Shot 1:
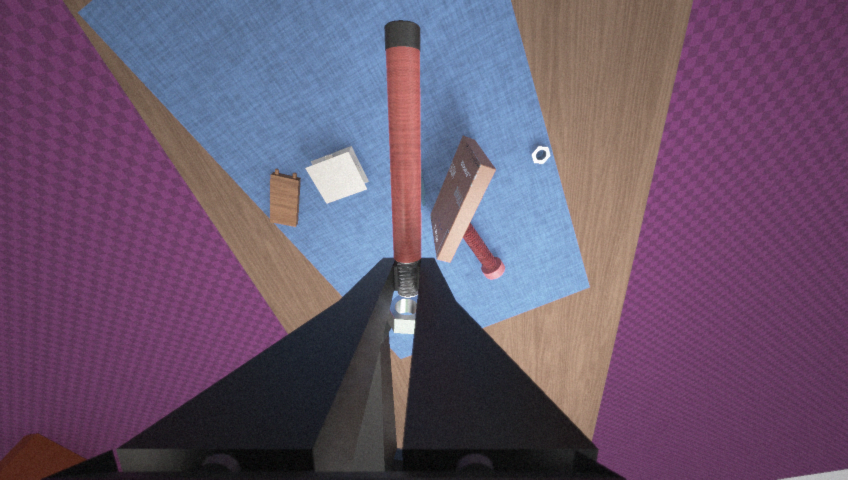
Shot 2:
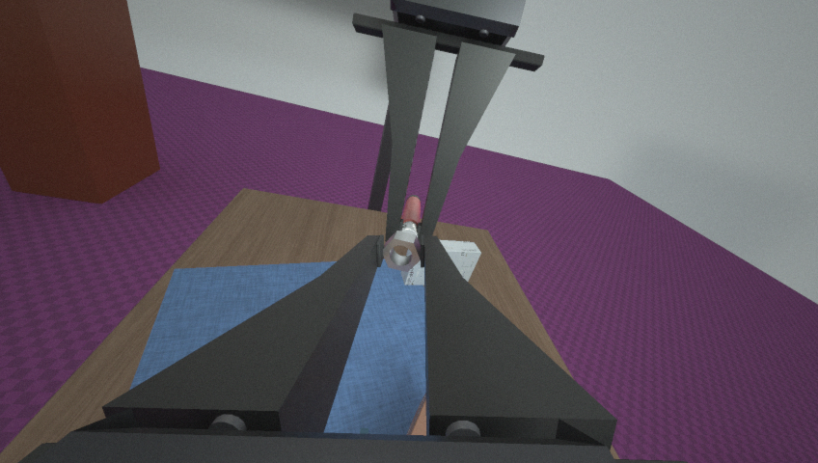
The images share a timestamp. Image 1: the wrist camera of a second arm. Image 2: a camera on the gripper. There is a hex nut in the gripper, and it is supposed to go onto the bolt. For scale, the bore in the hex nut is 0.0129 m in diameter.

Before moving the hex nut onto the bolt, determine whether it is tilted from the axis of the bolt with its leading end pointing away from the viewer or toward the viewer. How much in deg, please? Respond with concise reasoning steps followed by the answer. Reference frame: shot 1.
Leading end at (406,306)
10 mm back along its center line: (405,320)
If it were straight, that would be at (407,322)
The difference has a component of 2.0 px away from the viewer
At about 1.02 px/mm, that's 2.0 / 1.02 = 2.0 mm
Its rear end leans asin(2.0 / 10) = 12° that way, so its leading end points toward the viewer
Answer: 12 deg toward
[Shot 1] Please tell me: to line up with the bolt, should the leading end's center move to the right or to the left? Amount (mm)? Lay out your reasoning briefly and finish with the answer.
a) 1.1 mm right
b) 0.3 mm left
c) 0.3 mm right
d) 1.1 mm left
Leading end at (406,306), bolt at (408,292)
Gap along the axis ≈ 10.1 mm
Pushed straight on, it lands at (406,290)
Its miss has a component of 2.1 px to the left
Scale that way ≈ 1.88 px/mm
Offset = 2.1 / 1.88 = 1.1 mm
Answer: a
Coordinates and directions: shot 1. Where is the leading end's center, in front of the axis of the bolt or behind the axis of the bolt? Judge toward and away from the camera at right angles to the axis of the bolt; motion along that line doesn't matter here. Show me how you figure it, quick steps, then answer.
Shot 1: leading end at (406,306), bolt at (408,292)
Shot 2: leading end at (404,246), bolt at (407,238)
Let g be the gap along the axis, d the offset away from shot 1's camera, and s the offset to the right in shot 1
s ≈ -1.1 mm
In shot 1 it looks 7.7 mm out along the axis: 0.88 g - 0.47 d = 7.7
In shot 2 it looks 5.3 mm out along the axis: 0.31 g + 0.94 d + 0.12 s = 5.3
Solving: g = 10.1 mm, d = 2.5 mm
Answer: Behind
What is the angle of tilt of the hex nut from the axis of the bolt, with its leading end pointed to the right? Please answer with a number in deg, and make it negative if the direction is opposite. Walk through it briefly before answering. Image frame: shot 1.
Leading end at (406,306)
10 mm back along its center line: (405,320)
If it were straight, that would be at (407,322)
The difference has a component of 1.2 px to the left
At about 1.79 px/mm, that's 1.2 / 1.79 = 0.7 mm
Its rear end leans asin(0.7 / 10) = 4° that way, so its leading end points to the right
Answer: 4
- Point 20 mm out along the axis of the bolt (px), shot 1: (409,324)
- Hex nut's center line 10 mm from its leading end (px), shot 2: (400,255)
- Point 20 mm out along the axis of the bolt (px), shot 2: (406,249)
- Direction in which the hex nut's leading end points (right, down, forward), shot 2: [0.15, -0.43, 0.89]
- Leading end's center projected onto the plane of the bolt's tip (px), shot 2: (405,241)
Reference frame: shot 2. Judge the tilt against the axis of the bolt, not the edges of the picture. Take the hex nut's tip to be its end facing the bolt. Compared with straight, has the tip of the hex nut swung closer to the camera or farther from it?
closer
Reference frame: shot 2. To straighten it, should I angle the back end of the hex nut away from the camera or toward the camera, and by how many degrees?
Toward the camera, 11 degrees
